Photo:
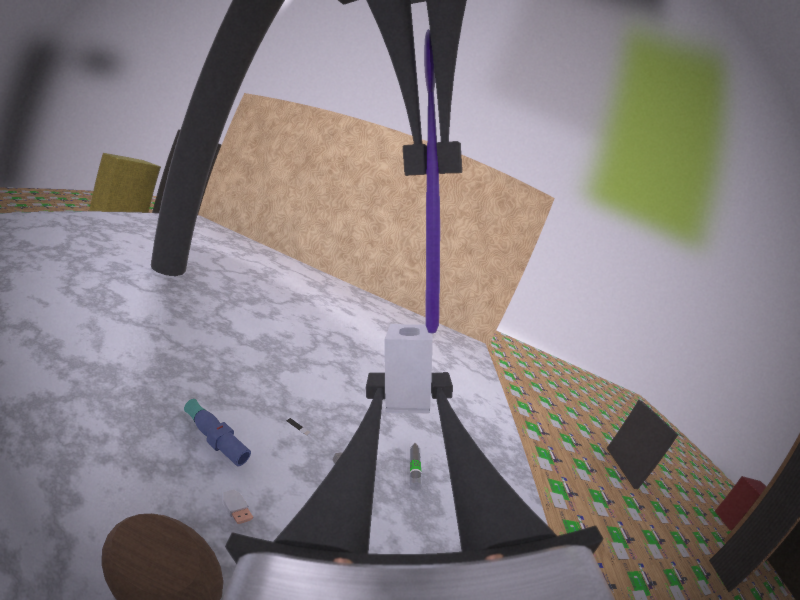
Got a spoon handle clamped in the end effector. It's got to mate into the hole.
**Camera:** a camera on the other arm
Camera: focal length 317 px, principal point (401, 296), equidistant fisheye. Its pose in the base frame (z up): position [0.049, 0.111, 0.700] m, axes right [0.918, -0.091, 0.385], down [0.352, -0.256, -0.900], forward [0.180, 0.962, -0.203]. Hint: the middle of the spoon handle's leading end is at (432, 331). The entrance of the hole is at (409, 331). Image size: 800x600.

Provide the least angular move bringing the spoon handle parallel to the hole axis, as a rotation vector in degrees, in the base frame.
[0, 0, 0]
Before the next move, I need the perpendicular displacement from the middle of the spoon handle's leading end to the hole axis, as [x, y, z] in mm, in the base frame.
[-10.2, 1.3, -4.3]
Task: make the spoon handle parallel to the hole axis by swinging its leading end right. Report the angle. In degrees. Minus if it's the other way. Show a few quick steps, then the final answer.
Leading end at (432, 331)
50 mm back along its center line: (433, 230)
If it were straight, that would be at (433, 230)
The difference has a component of 0.8 px left
At about 2.09 px/mm, that's 0.8 / 2.09 = 0.4 mm
Its rear end leans asin(0.4 / 50) = 0° that way
Final answer: 0
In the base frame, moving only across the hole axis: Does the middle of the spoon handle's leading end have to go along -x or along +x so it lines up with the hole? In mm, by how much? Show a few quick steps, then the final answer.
Move right ≈ -11.2 mm, along [0.91, -0.15, 0.38]
Move farther from the camera ≈ -0.5 mm, along [0.17, 0.98, -0.02]
x: -11.2 × 0.91 + -0.5 × 0.17 = -10.3 mm
Final answer: -x, 10.3 mm
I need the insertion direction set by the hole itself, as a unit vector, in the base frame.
[0.37, -0.09, -0.92]
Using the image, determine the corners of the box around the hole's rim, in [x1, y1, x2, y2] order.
[398, 327, 420, 335]
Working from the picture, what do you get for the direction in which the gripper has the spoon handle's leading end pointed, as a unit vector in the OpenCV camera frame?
[0.00, 0.98, 0.17]
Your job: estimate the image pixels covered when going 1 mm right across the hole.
2.0
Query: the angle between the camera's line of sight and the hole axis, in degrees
74 deg
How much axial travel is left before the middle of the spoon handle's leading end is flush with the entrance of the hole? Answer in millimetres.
0.2 mm
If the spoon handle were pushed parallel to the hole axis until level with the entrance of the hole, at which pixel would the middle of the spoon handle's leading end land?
(432, 331)
